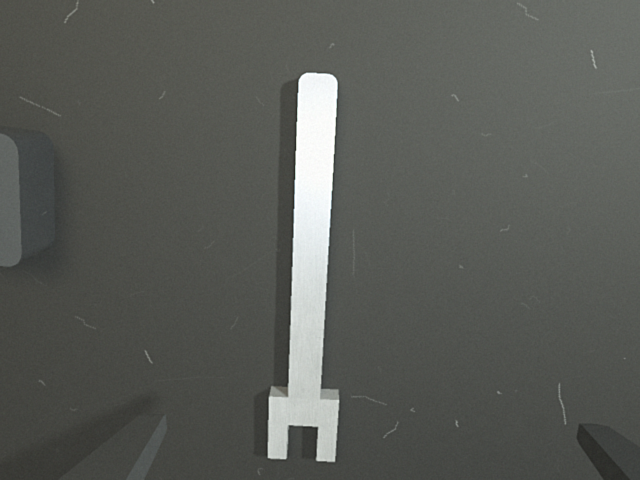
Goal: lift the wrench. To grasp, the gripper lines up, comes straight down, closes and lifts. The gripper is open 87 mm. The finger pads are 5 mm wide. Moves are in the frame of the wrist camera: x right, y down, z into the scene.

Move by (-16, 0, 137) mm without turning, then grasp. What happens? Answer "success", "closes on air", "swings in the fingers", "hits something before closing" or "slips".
success

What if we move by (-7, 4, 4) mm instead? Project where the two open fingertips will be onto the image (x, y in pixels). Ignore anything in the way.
(141, 434) and (538, 443)

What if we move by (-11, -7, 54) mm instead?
(185, 336) and (452, 341)

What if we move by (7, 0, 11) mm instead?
(212, 403) and (583, 411)

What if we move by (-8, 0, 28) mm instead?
(170, 381) and (491, 388)

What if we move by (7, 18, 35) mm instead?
(229, 437) and (534, 444)

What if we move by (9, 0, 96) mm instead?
(262, 333) and (473, 337)

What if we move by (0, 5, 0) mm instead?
(166, 444) and (577, 454)
